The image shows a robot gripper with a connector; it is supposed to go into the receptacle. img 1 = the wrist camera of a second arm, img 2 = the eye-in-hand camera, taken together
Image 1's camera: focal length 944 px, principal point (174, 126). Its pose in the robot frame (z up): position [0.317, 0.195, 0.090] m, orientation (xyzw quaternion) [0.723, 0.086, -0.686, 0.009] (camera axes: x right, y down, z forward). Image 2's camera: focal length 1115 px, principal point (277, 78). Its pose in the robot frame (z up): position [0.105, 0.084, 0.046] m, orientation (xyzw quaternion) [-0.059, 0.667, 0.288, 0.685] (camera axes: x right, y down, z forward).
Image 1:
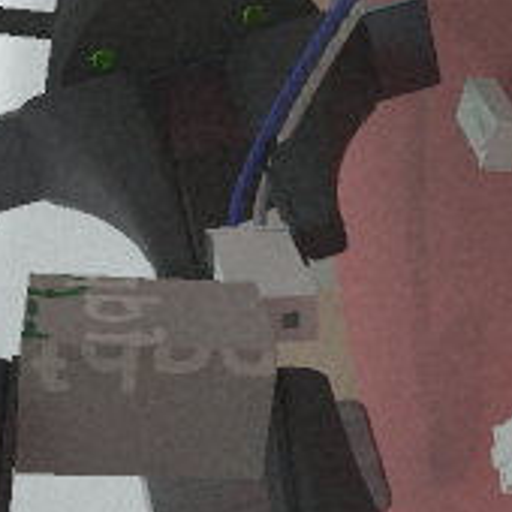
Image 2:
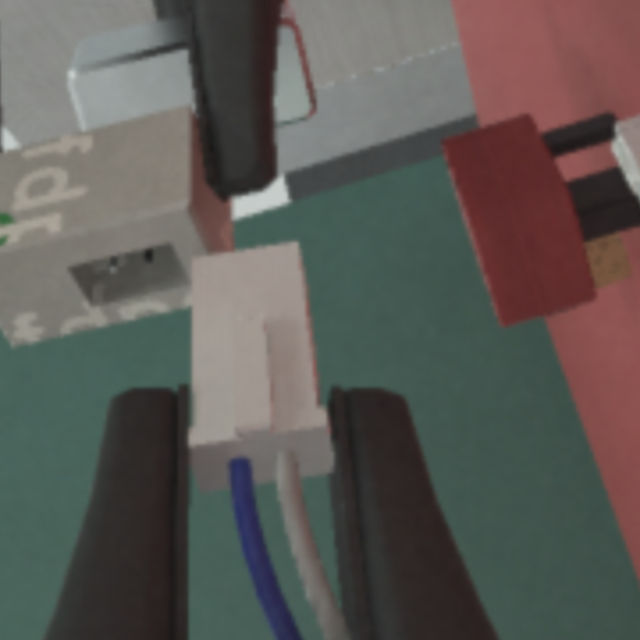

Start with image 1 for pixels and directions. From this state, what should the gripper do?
Tilt the connector's rear end 3 degrees to the near side, pivoting on its tip. Twist it 7 degrees counterclockwise, as seen from its rear end. Shift the connector 13 mm left and 4 mm to the near side. Then slide it straight in.
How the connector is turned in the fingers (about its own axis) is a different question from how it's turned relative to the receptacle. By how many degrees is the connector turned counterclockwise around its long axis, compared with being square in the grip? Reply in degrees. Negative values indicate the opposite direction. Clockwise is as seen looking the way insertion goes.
13
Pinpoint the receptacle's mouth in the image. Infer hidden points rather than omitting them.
(169, 333)
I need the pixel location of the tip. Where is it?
(273, 321)
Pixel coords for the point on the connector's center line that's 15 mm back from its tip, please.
(257, 272)
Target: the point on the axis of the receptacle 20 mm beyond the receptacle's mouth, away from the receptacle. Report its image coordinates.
(159, 260)
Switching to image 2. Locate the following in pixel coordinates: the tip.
(249, 269)
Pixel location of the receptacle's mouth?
(130, 275)
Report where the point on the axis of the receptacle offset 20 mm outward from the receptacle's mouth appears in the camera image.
(120, 435)
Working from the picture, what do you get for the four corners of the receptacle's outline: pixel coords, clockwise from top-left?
(66, 267), (170, 242), (192, 284), (91, 307)
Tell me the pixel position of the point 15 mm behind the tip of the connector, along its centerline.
(257, 382)
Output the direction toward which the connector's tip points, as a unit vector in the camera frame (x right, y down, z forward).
[-0.07, -0.59, 0.81]
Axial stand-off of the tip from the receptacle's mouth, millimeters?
2 mm
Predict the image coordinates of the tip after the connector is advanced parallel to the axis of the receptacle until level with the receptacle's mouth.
(249, 252)
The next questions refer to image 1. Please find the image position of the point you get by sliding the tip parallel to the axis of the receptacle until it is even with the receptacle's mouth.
(277, 331)
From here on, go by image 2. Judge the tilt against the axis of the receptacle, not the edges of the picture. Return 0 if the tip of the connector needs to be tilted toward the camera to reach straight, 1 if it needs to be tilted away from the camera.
0
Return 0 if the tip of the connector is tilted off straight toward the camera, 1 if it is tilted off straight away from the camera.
1
